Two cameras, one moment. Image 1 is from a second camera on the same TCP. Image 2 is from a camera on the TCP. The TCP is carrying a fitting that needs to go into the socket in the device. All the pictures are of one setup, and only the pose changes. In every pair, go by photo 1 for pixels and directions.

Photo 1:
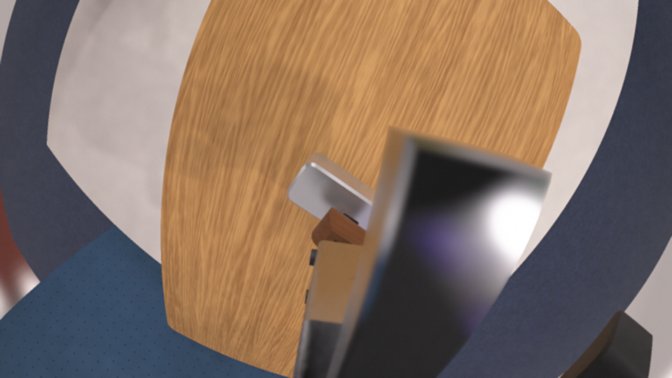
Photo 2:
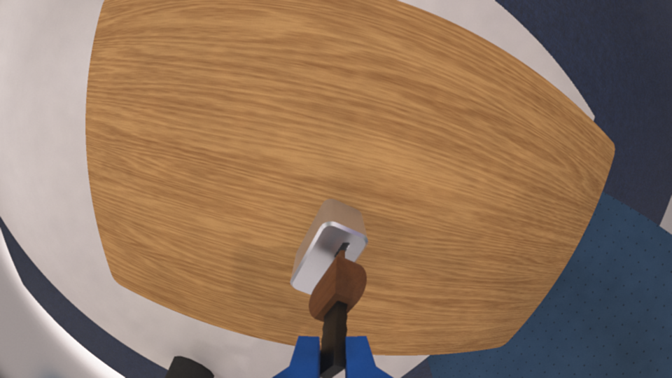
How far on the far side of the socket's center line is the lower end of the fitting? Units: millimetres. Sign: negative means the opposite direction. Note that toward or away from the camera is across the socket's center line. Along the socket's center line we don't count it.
-2.4

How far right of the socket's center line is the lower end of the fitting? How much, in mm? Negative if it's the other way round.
-3.4

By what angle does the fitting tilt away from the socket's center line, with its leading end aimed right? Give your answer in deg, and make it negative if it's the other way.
0

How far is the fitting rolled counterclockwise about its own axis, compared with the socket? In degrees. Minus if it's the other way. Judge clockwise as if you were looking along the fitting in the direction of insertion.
-1
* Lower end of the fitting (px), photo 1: [344, 217]
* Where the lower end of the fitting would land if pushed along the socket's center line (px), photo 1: [344, 216]
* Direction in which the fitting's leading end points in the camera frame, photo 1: [0.04, -0.28, 0.96]

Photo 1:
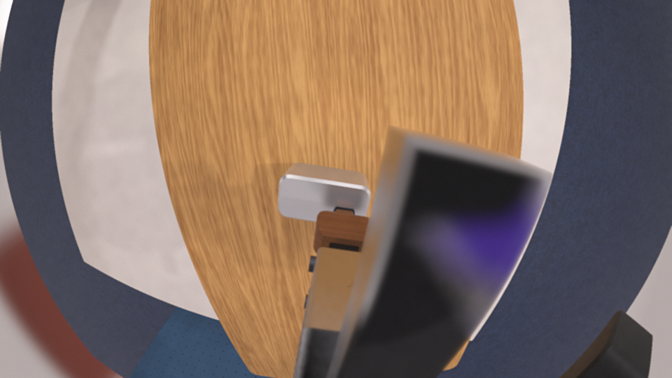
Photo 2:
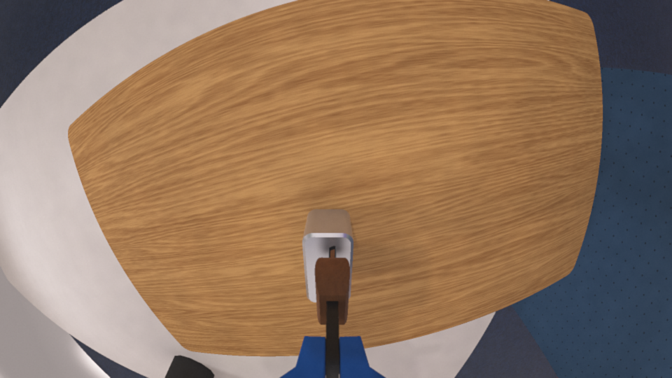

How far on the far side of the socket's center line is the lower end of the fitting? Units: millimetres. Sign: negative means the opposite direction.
0.0

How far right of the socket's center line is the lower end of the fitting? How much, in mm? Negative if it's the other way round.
0.0

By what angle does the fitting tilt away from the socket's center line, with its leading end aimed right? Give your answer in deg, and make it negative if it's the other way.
0

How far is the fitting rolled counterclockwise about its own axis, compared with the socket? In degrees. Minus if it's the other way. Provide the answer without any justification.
0
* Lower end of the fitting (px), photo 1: [344, 211]
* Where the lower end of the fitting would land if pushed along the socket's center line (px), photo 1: [344, 210]
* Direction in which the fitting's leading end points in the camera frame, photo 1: [0.04, -0.33, 0.94]
